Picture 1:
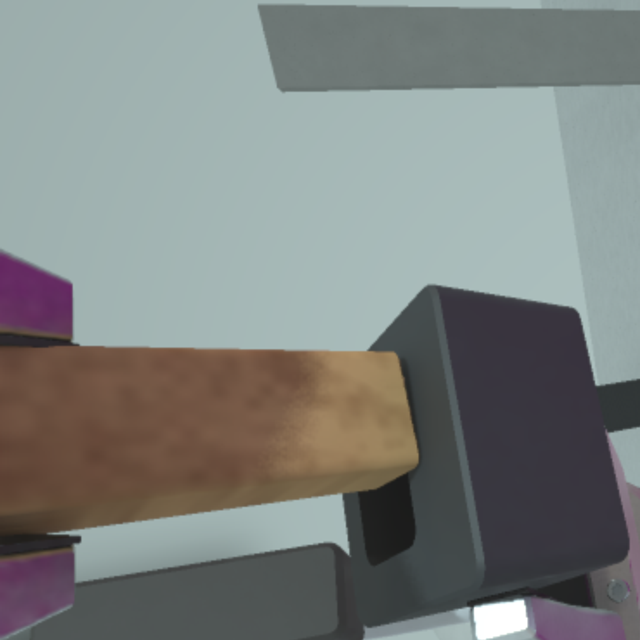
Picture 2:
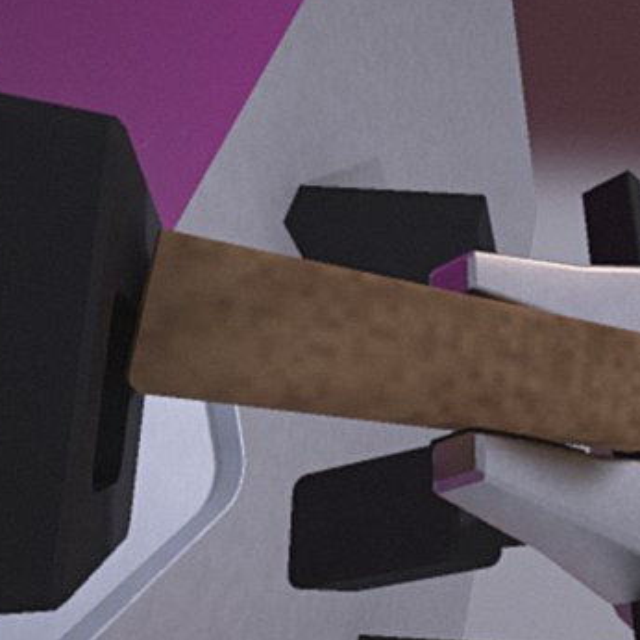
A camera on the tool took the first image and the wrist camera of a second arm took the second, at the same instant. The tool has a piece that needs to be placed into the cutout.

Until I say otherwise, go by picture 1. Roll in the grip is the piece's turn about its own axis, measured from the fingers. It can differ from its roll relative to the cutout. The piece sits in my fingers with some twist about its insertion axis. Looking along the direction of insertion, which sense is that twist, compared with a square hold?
Counterclockwise

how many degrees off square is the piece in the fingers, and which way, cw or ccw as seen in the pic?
15° ccw
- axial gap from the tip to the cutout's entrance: 1 mm
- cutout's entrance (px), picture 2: [117, 392]
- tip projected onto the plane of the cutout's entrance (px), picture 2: [136, 314]

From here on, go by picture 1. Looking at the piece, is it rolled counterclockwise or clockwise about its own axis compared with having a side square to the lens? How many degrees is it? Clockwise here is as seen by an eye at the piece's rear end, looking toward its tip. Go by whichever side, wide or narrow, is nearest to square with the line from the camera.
counterclockwise, 15 deg
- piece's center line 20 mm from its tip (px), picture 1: [208, 434]

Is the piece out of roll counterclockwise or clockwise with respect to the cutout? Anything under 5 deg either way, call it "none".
none

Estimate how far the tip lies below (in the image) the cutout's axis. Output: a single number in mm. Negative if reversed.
-10

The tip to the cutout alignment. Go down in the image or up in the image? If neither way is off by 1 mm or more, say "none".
down

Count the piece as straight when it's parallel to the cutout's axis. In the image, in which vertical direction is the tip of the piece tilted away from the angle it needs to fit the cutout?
Up

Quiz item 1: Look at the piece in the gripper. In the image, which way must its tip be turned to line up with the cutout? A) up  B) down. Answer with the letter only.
B

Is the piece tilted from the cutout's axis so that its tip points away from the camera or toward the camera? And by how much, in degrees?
away, 3 deg

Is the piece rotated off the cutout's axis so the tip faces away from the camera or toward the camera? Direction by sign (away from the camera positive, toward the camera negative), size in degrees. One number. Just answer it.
3
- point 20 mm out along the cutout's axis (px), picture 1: [209, 507]
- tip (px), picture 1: [385, 422]
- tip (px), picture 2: [147, 315]

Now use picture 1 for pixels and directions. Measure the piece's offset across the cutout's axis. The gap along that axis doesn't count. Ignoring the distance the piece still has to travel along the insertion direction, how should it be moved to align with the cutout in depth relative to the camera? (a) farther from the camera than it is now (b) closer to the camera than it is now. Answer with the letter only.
a

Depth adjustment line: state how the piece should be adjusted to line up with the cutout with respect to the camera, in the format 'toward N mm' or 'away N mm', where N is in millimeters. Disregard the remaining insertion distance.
away 4 mm
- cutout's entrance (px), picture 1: [382, 495]
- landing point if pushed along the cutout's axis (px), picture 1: [392, 422]
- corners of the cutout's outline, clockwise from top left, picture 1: [352, 453], [398, 413], [418, 543], [368, 569]
